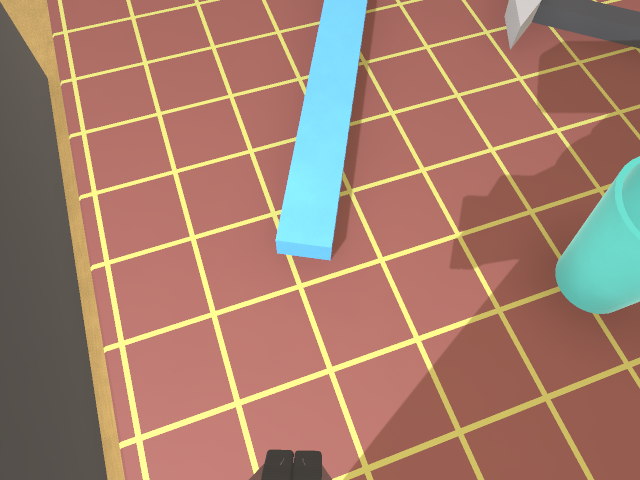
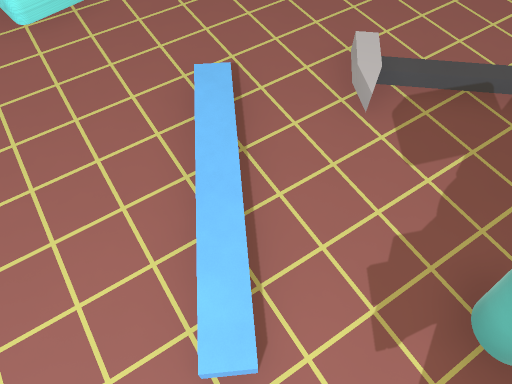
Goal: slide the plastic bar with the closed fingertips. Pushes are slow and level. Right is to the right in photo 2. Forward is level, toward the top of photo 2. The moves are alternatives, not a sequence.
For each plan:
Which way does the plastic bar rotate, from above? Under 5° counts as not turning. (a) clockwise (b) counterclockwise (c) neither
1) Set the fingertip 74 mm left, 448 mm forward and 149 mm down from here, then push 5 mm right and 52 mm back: c
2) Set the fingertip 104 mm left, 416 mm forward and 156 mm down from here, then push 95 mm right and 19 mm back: a
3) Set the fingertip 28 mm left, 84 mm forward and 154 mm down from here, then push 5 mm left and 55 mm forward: c
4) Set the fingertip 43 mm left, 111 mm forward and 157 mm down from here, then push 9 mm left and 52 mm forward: c
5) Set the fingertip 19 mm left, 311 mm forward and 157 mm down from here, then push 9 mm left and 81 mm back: c
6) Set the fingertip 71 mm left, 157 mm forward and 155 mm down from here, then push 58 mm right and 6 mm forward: b
